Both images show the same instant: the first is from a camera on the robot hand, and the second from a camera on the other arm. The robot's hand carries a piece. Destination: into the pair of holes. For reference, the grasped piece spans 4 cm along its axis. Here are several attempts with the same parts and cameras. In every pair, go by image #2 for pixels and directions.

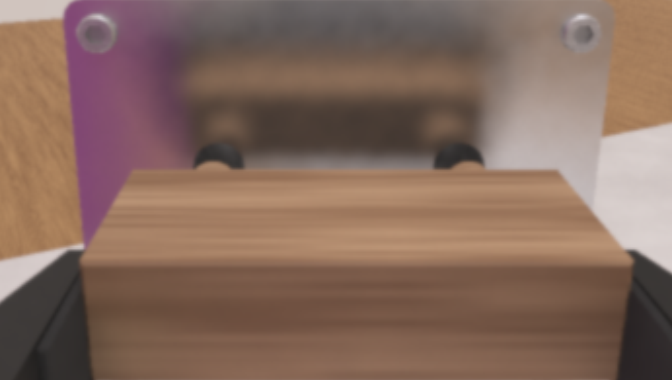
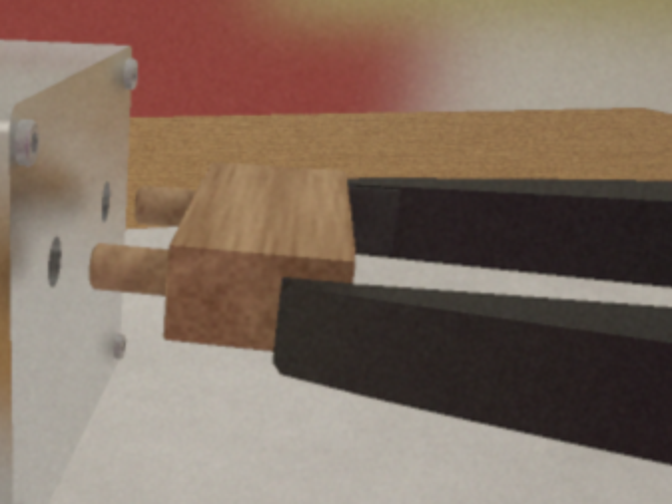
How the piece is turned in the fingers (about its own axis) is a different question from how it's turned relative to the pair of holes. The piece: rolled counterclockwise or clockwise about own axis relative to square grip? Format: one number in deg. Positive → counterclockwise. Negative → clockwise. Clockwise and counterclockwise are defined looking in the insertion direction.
0
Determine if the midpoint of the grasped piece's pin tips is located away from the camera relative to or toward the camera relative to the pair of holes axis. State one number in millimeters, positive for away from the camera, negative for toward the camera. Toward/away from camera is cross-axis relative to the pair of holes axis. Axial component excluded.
0
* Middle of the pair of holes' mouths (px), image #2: (83, 229)

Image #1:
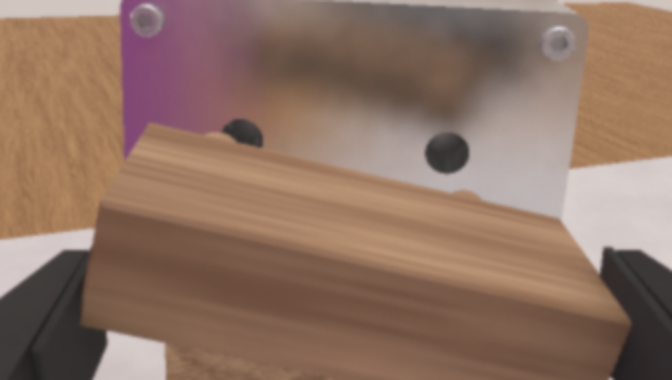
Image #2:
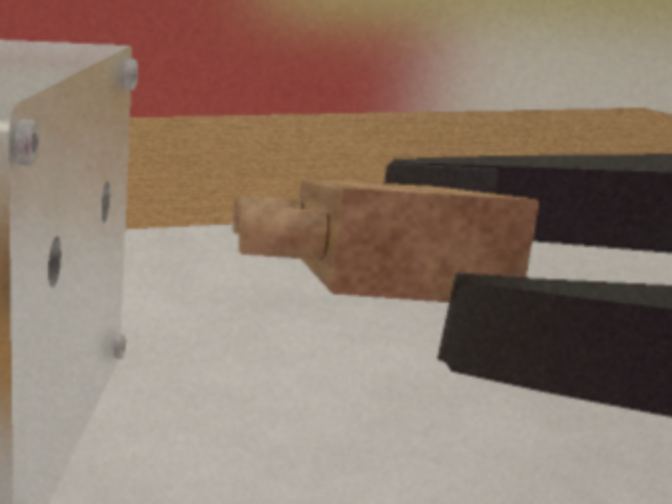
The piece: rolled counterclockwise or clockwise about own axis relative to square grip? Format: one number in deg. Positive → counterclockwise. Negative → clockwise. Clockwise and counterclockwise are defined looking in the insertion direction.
-14
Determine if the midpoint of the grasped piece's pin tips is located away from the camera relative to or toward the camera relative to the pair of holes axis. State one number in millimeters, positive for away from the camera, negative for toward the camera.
0
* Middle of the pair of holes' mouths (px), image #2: (83, 229)
